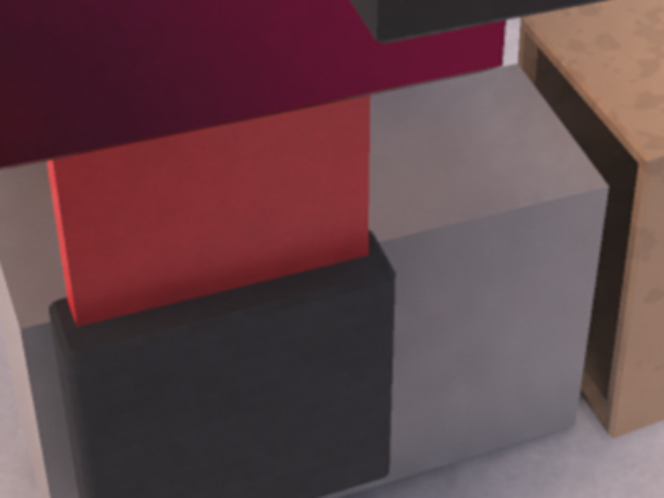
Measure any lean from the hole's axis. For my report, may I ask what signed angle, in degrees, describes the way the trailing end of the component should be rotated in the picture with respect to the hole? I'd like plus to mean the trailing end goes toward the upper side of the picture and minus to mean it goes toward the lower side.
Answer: -3°

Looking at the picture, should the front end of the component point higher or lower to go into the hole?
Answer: higher

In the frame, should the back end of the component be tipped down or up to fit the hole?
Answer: down

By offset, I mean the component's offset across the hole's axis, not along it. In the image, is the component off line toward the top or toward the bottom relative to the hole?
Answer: Toward the bottom

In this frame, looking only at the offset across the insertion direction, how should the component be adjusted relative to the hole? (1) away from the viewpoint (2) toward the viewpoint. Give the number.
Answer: 2
